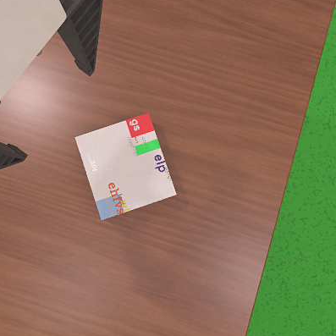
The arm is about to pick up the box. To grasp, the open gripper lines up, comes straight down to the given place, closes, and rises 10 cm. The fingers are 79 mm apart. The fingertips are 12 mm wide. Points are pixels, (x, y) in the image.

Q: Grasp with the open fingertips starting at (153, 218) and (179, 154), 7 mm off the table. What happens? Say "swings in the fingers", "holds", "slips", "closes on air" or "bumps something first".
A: slips
